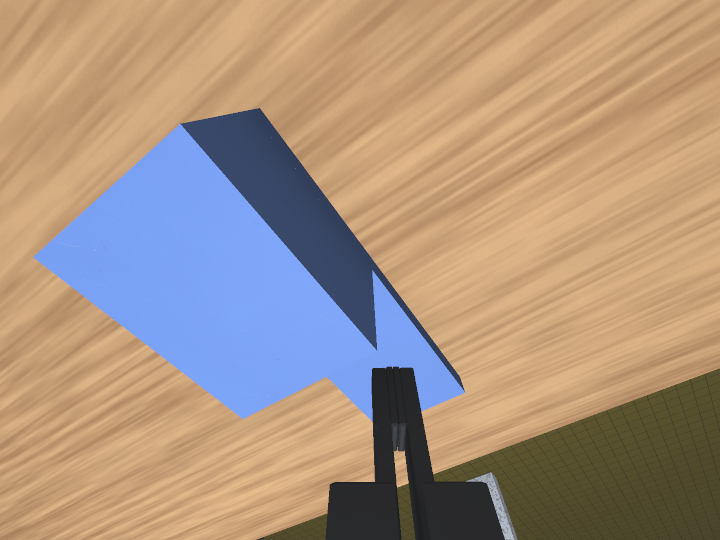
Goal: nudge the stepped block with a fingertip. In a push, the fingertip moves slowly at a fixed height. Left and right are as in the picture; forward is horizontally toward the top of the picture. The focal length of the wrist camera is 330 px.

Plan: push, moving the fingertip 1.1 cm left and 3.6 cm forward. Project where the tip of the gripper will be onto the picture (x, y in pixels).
(360, 294)

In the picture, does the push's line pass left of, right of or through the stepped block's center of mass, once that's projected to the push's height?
Right of it

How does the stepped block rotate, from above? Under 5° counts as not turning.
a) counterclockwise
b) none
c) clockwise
a
